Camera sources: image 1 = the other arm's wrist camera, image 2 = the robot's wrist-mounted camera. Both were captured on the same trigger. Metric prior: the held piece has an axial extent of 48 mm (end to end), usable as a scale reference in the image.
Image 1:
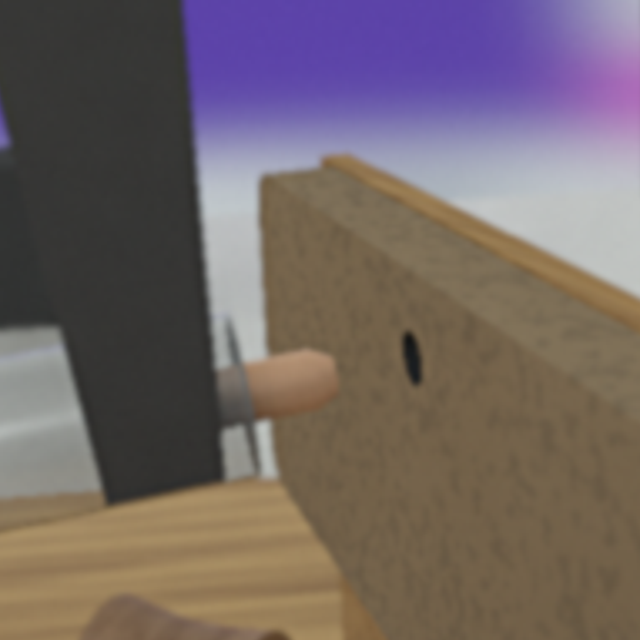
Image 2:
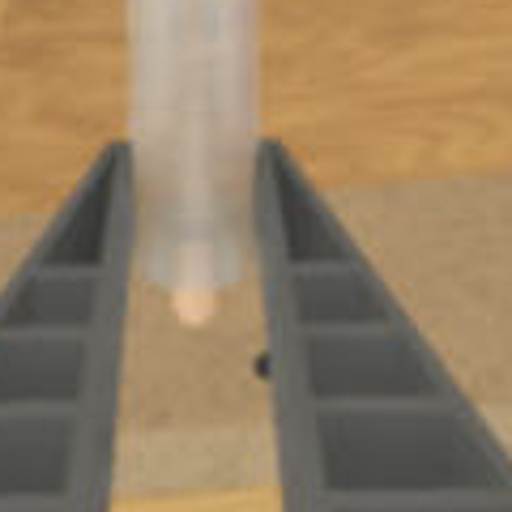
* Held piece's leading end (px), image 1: (334, 375)
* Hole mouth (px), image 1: (412, 358)
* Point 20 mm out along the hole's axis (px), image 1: (203, 388)
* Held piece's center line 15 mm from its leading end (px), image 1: (161, 411)
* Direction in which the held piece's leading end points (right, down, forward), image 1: [0.98, -0.18, 0.13]
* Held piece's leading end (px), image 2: (195, 316)
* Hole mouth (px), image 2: (275, 365)
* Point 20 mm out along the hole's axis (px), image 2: (260, 225)
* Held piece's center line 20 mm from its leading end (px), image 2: (194, 157)
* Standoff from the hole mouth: 10.3 mm
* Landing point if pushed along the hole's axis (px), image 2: (204, 387)
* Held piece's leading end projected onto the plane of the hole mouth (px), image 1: (446, 359)

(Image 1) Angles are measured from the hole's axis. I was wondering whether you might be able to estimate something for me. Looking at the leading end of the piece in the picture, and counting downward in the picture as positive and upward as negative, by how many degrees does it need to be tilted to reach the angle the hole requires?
+4°

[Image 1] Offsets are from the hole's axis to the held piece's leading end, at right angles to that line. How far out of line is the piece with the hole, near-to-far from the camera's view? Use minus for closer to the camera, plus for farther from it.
-8.9 mm

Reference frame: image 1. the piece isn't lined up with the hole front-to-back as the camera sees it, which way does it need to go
back, away from the camera

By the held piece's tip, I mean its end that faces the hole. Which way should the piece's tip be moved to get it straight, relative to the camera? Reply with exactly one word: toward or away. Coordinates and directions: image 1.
away

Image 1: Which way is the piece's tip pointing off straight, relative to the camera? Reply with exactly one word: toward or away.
toward

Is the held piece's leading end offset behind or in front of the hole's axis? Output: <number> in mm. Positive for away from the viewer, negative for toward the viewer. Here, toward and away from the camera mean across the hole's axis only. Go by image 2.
-2.1
